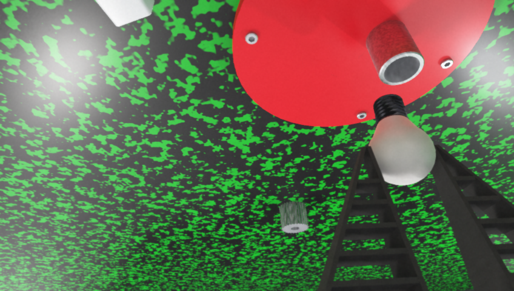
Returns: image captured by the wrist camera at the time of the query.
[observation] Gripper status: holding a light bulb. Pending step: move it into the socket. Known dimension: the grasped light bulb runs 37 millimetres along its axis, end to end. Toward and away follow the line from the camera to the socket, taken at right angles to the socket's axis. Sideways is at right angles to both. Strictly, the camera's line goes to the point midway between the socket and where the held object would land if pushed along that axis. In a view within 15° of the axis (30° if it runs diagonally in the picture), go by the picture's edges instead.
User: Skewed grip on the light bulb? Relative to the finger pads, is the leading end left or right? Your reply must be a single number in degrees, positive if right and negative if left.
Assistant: 7.7
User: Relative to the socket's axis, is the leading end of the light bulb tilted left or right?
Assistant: Right
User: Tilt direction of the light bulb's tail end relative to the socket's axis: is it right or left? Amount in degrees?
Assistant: Left, 5.6 deg
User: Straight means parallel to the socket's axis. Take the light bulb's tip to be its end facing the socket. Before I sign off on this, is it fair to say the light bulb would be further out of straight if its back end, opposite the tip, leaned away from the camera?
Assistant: No
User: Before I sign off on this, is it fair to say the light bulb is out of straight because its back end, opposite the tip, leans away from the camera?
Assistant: No
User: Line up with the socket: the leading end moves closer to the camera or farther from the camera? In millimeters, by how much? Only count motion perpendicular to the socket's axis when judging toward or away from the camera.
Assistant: Closer, 12.2 mm
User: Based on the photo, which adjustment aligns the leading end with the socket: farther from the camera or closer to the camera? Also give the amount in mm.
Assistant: Closer, 12.2 mm
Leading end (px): [387, 103]
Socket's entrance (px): [401, 70]
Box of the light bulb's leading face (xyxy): [373, 93, 402, 112]
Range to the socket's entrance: 13.1 cm
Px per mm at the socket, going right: 3.0
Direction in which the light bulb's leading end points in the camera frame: [0.09, -0.80, 0.60]
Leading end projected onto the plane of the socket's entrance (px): [385, 98]
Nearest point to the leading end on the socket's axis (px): [404, 75]
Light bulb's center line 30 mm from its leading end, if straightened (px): [412, 164]
